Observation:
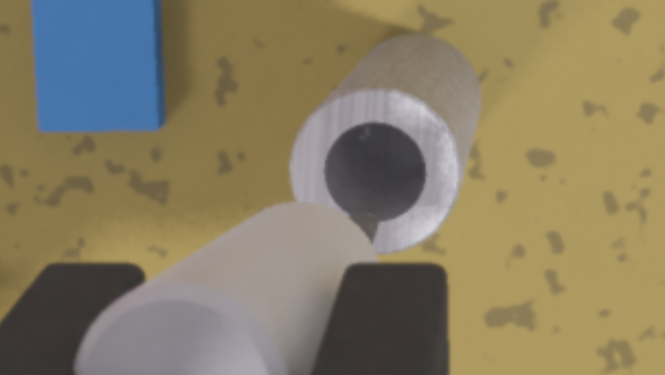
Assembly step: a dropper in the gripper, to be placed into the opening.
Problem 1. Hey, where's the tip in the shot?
(369, 222)

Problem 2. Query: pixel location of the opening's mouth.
(375, 172)

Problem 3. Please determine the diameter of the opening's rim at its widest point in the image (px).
102

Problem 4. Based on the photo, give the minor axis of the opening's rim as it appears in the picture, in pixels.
99

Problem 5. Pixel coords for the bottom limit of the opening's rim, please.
(376, 222)

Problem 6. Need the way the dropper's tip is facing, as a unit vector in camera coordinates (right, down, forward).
[0.08, -0.06, 1.00]

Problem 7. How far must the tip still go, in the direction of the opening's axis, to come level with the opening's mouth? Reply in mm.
Can't tell exactly when looking along the axis: probably 5 to 23 mm. A side view would settle it.

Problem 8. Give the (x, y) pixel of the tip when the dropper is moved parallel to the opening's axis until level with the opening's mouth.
(377, 205)

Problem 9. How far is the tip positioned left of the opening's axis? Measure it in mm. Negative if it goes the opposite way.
0

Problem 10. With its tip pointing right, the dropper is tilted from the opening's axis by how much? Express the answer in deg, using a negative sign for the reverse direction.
4.5

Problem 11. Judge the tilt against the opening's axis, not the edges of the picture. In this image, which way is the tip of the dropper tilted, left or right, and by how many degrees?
Right, 4.5 degrees

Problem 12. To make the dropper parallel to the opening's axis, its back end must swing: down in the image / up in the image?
Down

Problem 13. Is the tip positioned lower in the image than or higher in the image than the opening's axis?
Lower

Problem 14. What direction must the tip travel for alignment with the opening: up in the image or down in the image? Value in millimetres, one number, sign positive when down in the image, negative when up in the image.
-4

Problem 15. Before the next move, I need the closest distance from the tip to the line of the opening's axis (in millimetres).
4
